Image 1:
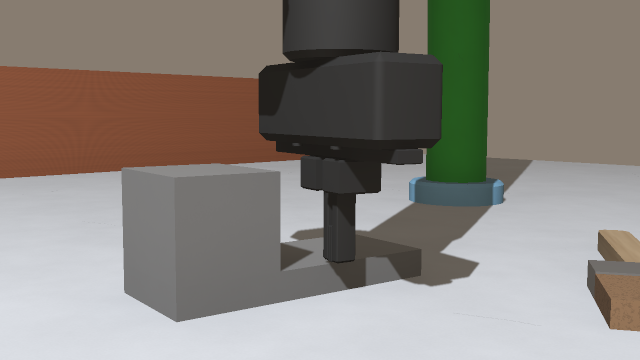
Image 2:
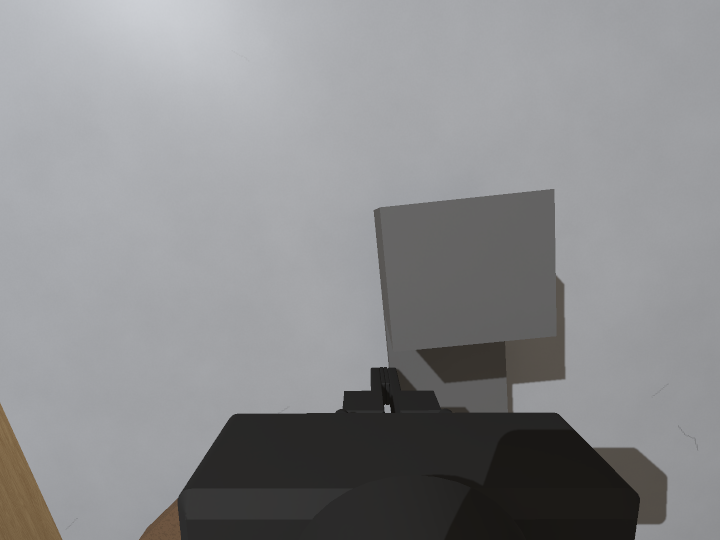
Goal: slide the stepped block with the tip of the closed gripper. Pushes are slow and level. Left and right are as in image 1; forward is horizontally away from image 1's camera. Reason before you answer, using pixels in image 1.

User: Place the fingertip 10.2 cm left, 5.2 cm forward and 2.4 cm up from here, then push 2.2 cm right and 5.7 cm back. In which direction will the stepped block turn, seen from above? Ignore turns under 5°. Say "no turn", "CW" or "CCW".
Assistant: Center of mass: (238, 243)
Path: (146, 195) to (163, 211)
Looking along the push, its line passes 3.4 cm right of the center of mass.
Pushing on the right turns it counterclockwise.
Answer: CCW
